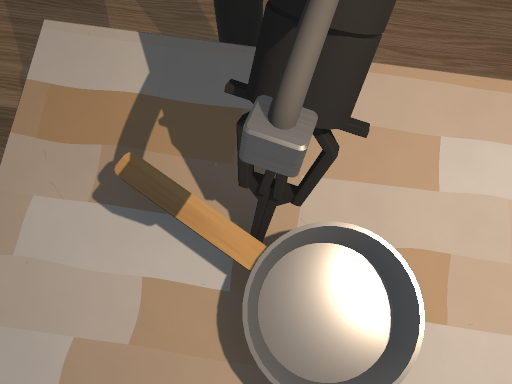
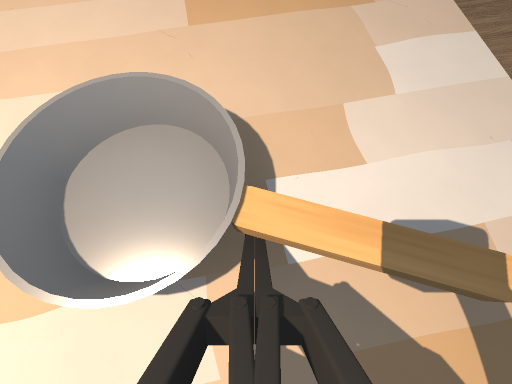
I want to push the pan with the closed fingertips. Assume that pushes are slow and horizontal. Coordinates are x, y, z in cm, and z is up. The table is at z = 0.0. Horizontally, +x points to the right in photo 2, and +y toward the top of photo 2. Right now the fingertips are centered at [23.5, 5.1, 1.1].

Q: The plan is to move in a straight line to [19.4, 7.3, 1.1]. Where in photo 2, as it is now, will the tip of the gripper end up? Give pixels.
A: [187, 206]

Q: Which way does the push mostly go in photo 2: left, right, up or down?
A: left

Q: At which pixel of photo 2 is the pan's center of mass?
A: [157, 192]

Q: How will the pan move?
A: It slides along with almost no turn.

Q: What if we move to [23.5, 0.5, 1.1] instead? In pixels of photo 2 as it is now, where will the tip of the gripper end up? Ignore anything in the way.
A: [254, 333]

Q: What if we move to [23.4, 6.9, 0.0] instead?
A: [253, 216]

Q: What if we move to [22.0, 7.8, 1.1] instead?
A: [231, 197]
